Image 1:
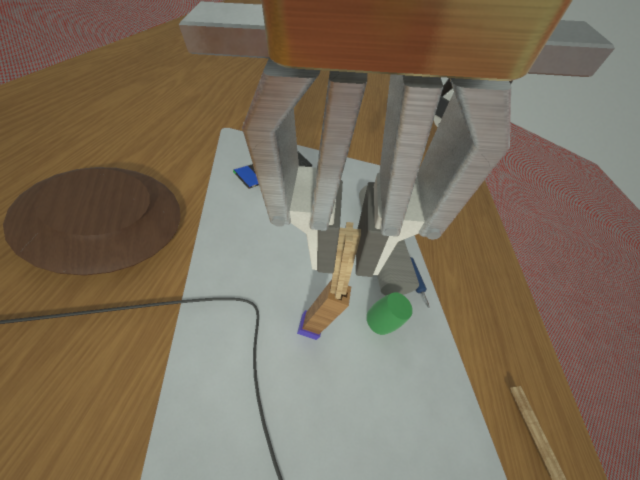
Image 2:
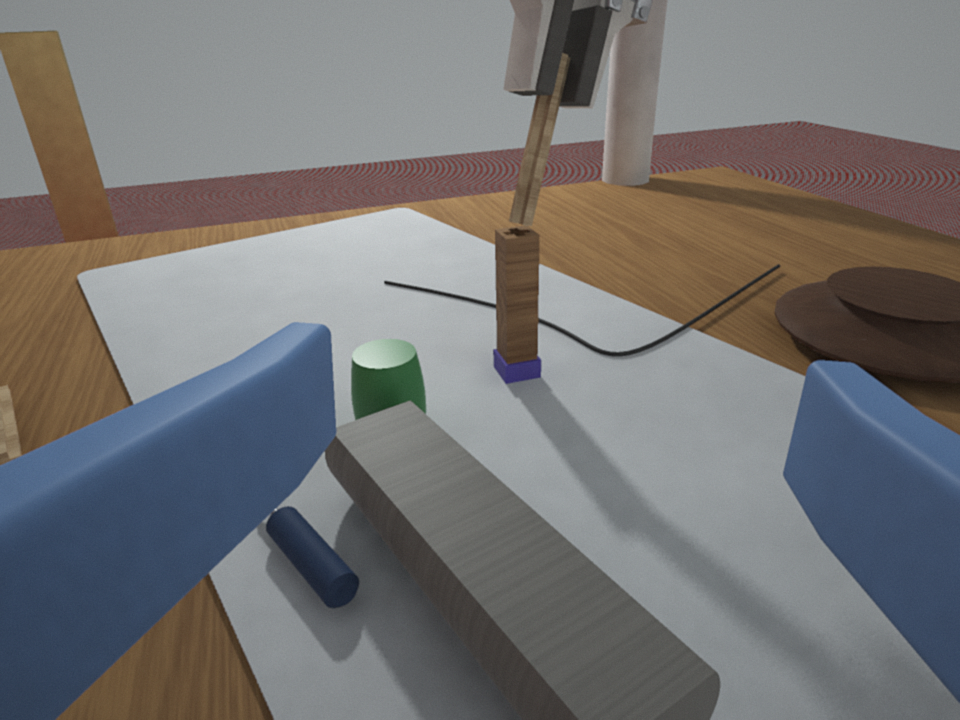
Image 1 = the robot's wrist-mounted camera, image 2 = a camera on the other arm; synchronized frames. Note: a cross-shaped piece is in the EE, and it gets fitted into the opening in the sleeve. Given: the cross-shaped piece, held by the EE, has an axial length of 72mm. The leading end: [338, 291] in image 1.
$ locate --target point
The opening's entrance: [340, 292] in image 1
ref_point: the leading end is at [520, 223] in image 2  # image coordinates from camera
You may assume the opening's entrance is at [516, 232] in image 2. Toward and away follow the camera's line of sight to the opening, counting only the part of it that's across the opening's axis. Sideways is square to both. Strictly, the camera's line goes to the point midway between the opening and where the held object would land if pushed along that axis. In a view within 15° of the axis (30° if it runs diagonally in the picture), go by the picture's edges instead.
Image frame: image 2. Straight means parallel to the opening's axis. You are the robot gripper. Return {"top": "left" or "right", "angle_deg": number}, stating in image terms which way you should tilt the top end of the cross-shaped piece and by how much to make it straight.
{"top": "left", "angle_deg": 13}
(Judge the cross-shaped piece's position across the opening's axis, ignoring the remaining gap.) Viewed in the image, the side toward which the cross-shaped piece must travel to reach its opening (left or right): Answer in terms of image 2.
Left
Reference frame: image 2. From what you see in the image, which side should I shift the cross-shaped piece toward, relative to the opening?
The left
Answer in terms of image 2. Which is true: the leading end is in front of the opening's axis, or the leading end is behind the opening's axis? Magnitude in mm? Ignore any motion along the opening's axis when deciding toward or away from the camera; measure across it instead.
behind, 2.6 mm
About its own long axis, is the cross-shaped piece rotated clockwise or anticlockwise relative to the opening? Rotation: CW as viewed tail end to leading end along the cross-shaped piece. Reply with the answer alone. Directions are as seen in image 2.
anticlockwise
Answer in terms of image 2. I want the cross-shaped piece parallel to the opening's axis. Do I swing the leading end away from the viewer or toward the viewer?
away
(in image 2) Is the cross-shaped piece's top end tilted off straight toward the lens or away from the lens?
Away from the lens, 14 degrees.
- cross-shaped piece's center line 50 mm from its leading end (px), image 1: [345, 255]
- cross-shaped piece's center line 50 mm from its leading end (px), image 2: [546, 108]
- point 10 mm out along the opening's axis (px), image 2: [516, 210]
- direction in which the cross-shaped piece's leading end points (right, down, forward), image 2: [-0.21, 0.94, 0.25]
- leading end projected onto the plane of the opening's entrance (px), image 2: [520, 230]
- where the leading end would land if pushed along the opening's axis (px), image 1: [336, 293]
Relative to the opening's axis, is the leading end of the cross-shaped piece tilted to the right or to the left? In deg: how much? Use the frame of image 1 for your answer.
right, 11°
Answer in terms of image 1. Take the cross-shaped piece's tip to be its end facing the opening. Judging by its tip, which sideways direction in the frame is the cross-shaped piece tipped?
Right
